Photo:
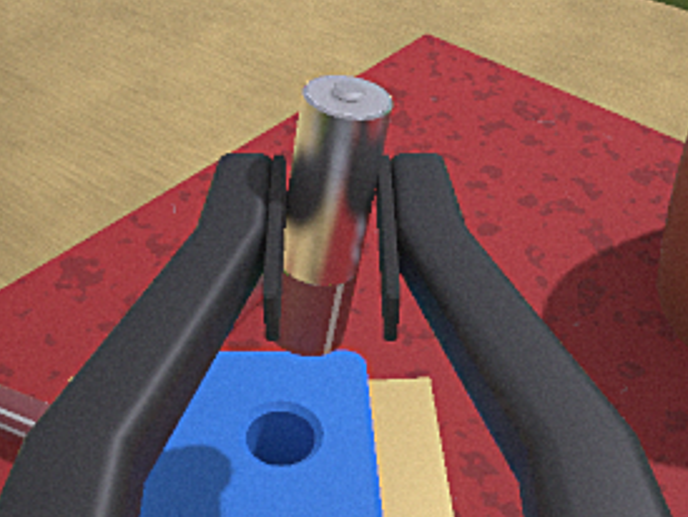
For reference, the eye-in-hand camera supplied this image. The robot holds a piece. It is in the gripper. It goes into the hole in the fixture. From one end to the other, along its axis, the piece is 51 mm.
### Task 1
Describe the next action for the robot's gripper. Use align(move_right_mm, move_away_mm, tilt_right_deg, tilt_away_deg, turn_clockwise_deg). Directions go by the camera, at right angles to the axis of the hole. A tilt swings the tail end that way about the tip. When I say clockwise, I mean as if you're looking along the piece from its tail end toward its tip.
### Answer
align(-4.9, 1.6, -7, -6, 0)
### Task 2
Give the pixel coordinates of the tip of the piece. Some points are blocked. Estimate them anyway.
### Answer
(306, 331)
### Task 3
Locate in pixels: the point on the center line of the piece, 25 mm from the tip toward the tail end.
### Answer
(325, 224)
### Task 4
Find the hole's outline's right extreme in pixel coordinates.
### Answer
(315, 434)
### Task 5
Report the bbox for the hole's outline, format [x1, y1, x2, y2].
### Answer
[245, 406, 315, 461]
